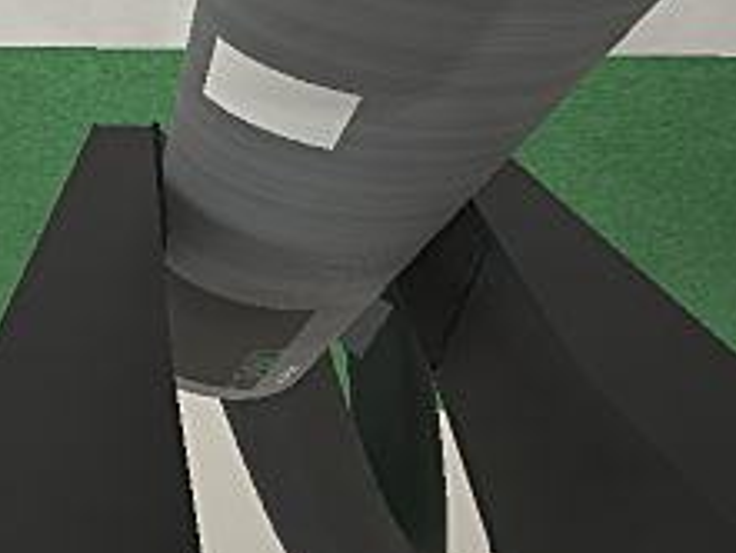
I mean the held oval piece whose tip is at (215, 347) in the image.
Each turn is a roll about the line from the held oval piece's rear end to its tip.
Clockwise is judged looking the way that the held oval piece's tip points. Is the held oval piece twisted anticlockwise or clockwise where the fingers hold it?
clockwise
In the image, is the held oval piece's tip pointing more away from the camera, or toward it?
away
